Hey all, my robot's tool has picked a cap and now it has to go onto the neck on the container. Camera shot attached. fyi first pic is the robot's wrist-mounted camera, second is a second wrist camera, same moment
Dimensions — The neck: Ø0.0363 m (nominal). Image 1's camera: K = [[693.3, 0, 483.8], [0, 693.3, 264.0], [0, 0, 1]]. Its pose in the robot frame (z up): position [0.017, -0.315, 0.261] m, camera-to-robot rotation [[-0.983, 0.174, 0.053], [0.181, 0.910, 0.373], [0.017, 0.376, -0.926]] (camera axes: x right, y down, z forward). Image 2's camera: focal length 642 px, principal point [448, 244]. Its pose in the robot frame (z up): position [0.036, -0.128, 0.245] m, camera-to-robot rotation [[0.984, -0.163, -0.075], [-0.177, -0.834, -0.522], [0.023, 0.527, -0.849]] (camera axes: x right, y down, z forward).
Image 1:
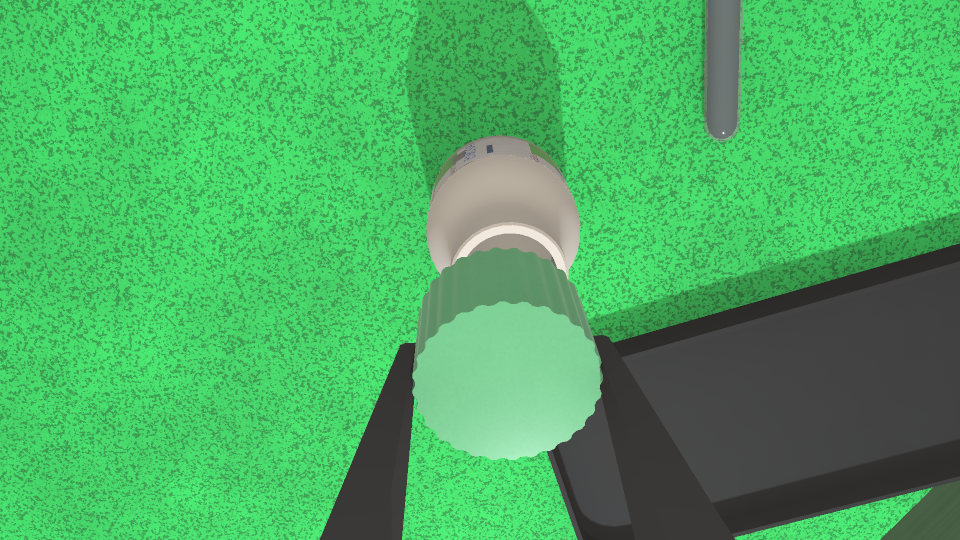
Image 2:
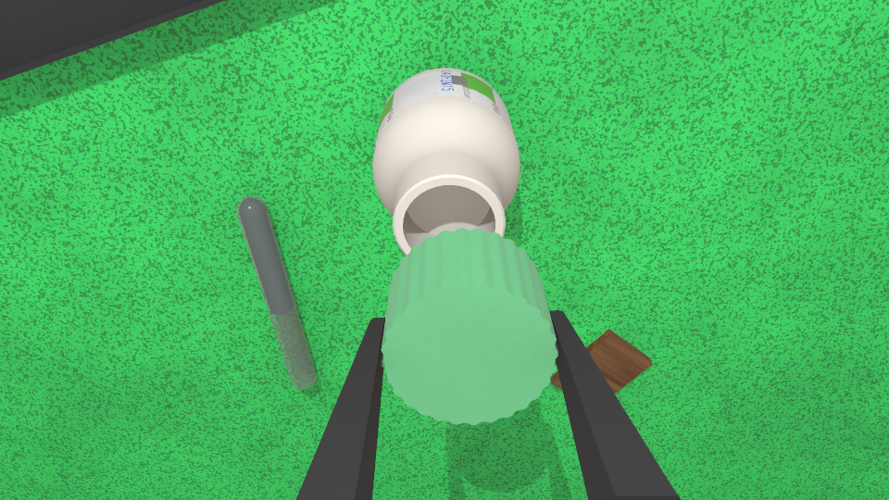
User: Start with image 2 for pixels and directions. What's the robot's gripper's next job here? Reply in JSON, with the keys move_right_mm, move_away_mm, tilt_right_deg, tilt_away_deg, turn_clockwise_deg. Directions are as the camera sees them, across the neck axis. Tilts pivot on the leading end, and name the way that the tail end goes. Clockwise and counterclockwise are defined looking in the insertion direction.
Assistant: {"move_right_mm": -3.7, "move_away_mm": -2.8, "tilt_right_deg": 1, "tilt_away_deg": 3, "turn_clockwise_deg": 0}
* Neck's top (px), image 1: [509, 279]
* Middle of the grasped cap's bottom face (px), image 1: [501, 322]
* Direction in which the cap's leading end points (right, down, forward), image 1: [-0.03, -0.43, 0.90]
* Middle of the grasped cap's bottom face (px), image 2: [466, 295]
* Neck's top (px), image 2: [449, 226]
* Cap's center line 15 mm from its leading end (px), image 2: [467, 327]
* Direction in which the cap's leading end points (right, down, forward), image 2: [-0.01, -0.48, 0.88]
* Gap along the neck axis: 33.9 mm
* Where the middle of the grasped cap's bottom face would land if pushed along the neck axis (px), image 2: [461, 233]
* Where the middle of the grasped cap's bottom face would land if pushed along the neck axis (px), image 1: [496, 271]
